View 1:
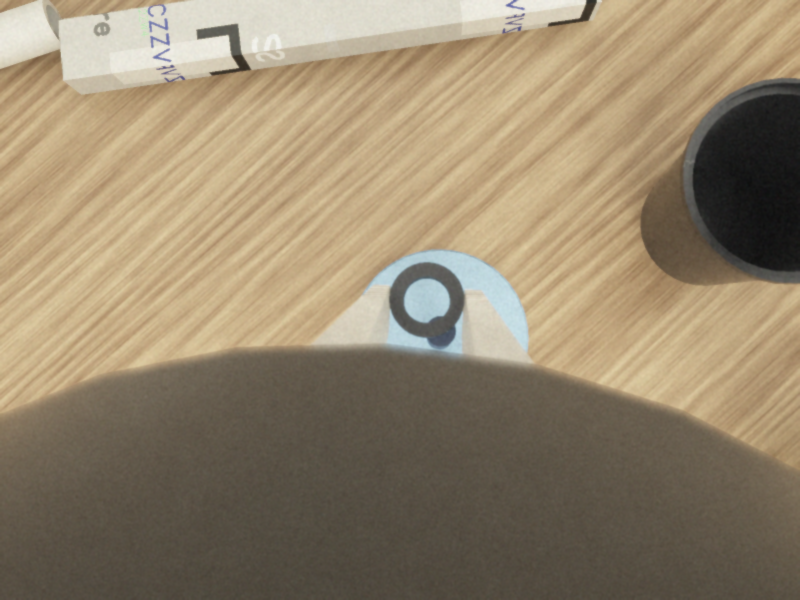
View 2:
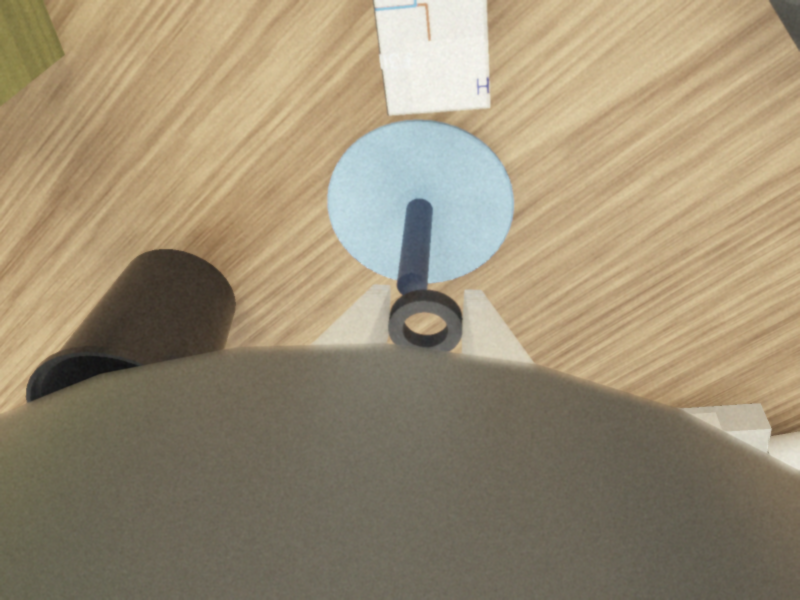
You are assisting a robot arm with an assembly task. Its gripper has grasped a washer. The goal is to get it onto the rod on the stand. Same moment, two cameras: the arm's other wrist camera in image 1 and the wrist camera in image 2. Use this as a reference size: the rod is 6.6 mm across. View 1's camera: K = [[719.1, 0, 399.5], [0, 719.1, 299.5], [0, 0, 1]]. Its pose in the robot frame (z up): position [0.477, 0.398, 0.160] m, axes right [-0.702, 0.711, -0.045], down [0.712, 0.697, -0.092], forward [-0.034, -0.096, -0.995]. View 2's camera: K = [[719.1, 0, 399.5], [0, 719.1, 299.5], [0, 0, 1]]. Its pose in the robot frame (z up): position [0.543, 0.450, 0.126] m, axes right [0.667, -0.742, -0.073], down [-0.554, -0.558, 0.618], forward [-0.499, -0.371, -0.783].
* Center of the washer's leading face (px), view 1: [426, 301]
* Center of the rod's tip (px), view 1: [440, 331]
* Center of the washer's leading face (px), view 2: [426, 317]
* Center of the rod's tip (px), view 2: [412, 285]
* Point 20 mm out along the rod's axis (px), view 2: [405, 349]
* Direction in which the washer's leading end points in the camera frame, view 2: [0.07, -0.62, 0.78]
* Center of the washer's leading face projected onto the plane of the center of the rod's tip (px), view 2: [426, 308]
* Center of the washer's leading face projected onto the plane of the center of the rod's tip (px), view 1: [427, 302]

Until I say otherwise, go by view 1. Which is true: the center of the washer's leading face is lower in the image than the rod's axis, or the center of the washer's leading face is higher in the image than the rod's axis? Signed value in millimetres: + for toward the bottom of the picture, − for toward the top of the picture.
-6.2

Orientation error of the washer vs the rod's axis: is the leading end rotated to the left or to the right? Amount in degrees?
0.0°

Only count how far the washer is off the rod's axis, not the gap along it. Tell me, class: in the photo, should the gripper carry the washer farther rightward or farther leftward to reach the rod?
It should carry it farther rightward.

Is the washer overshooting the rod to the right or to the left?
left
